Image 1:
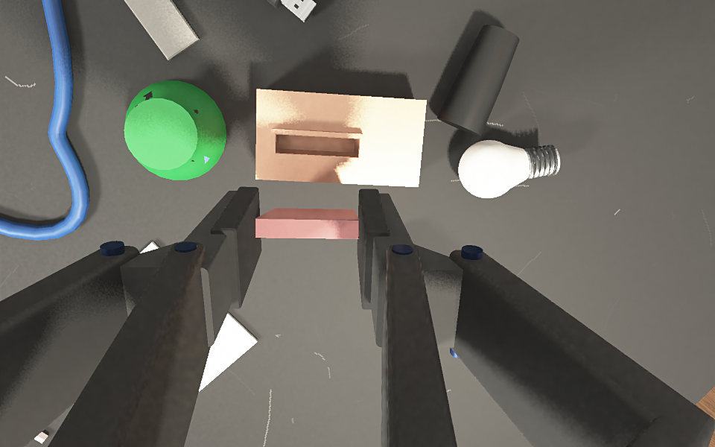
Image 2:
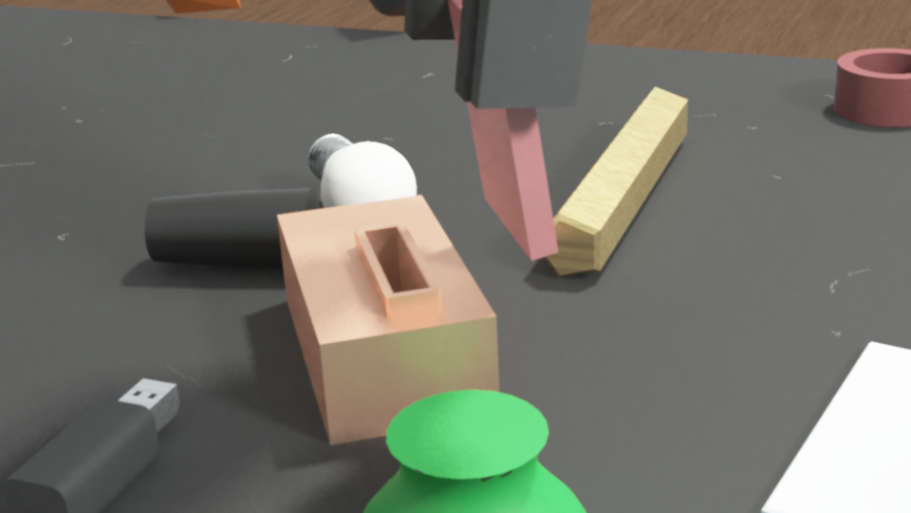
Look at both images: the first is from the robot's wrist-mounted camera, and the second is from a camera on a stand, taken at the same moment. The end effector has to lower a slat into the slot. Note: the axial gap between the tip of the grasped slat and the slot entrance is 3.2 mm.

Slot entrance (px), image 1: [317, 146]
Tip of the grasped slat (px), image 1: [314, 215]
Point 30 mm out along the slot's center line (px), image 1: [319, 154]
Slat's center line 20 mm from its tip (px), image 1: [312, 220]
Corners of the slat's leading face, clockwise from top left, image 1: [275, 208], [353, 209], [353, 223], [275, 222]
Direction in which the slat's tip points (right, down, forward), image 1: [-0.04, -0.10, 0.99]
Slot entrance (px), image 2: [395, 257]
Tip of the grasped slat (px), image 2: [520, 224]
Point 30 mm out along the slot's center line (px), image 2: [384, 119]
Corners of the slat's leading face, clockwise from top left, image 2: [484, 199], [509, 191], [558, 253], [531, 261]
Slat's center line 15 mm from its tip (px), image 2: [509, 162]
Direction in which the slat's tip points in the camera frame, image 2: [0.18, 0.85, 0.50]
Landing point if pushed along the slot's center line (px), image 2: [520, 238]
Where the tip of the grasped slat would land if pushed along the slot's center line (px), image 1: [314, 214]

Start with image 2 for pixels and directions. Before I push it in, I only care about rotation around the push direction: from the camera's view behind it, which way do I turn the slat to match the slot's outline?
Clockwise

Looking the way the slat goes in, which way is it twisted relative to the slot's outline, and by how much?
Counterclockwise, 2°

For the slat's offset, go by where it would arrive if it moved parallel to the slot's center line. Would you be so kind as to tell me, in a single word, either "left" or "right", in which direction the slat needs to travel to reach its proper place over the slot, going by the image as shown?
left

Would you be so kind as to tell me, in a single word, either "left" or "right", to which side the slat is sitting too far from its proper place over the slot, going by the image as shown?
right

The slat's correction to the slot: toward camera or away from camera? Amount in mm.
Toward camera, 6.1 mm.

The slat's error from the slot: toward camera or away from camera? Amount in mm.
Away from camera, 6.1 mm.

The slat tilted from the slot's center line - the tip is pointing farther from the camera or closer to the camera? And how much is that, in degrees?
5° farther

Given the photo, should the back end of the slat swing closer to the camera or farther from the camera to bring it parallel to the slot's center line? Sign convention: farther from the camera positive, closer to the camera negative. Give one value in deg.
5
